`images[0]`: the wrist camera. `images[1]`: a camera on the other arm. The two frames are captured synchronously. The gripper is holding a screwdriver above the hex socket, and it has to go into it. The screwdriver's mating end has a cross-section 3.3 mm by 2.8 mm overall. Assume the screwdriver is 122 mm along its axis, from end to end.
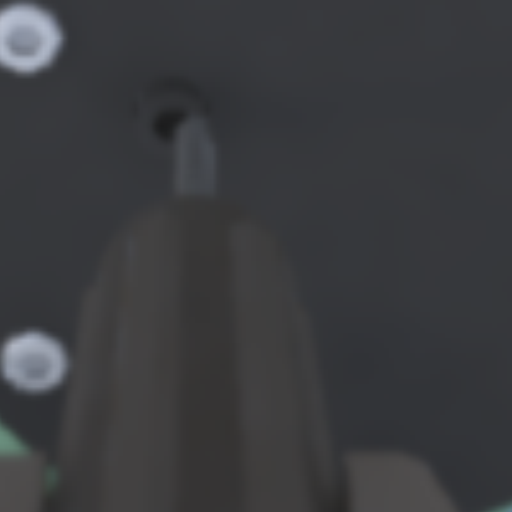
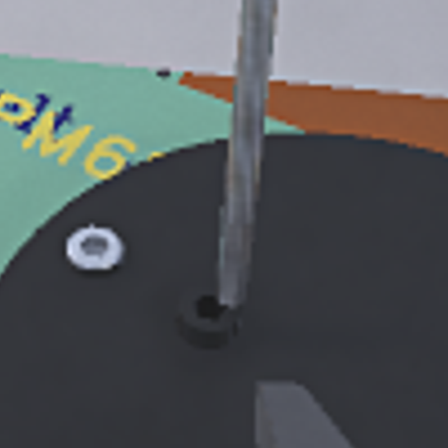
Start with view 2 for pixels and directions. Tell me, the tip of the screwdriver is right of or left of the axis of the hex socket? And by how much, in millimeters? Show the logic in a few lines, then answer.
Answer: Leading end at [230, 300], hex socket at [210, 306]
Gap along the axis ≈ 1.3 mm
Pushed straight in, it lands at [228, 308]
Its miss has a component of 18.5 px right
Scale that way ≈ 9.5 px/mm
Offset = 18.5 / 9.5 = 1.9 mm
Final answer: right, 1.9 mm
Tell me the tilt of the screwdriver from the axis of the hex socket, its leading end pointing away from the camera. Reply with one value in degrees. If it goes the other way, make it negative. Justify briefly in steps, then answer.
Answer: If it were straight, the screwdriver would be seen about 40° from end-on
It's seen about 57° from end-on
Its tail end leans 57 - 40 = 17° farther from the camera, so its leading end points closer to the camera
Final answer: -17
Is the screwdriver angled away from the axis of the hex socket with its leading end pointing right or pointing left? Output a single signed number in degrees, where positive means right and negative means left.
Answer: 5
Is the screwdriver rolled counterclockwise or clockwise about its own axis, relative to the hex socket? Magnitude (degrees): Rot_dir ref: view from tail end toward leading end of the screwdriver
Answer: Unclear from this view: somewhere between 43 degrees clockwise and 6 degrees clockwise. I'd look again from closer, or from another side.
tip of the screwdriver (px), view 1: [195, 132]
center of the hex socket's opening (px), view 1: [172, 126]
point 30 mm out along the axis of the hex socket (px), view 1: [188, 304]
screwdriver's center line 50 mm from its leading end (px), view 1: [195, 276]
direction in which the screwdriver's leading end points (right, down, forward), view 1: [0.00, -0.31, 0.95]
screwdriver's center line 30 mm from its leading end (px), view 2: [257, 27]
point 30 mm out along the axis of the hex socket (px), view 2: [249, 90]
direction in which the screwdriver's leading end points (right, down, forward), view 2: [-0.02, 0.81, 0.59]
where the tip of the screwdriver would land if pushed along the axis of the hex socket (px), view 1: [194, 125]
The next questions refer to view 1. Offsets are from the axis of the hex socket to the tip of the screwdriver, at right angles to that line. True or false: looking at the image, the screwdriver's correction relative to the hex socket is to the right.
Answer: False
